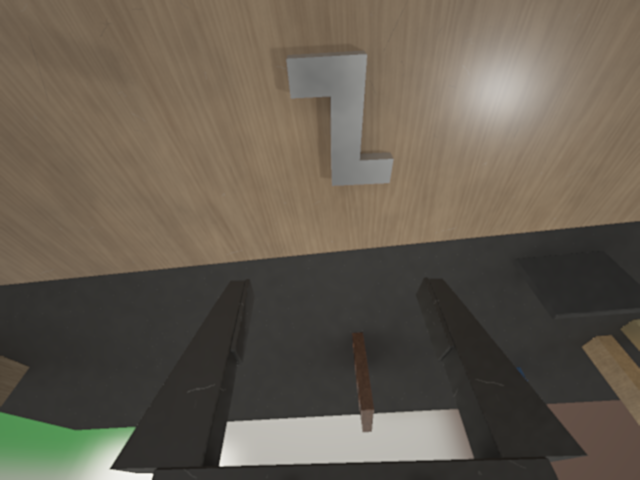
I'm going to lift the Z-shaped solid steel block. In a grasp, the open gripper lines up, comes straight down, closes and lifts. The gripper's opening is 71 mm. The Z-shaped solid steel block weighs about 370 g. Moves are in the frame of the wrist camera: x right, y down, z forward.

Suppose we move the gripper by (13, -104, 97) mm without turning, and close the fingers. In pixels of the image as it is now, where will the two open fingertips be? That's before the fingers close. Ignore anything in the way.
(301, 134) and (389, 135)

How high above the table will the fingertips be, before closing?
15 mm

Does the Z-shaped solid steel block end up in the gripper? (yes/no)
no

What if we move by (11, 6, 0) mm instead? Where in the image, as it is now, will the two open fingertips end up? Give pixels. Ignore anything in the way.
(277, 301) and (444, 299)

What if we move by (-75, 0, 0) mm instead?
(75, 287) and (245, 285)

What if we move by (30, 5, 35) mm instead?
(322, 285) and (448, 284)

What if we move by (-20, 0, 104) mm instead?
(260, 264) and (346, 263)

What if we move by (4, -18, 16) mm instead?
(268, 244) and (414, 243)

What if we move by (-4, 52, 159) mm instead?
(288, 310) and (357, 309)

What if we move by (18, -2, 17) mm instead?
(297, 278) and (441, 276)

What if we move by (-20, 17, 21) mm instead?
(222, 313) and (363, 312)
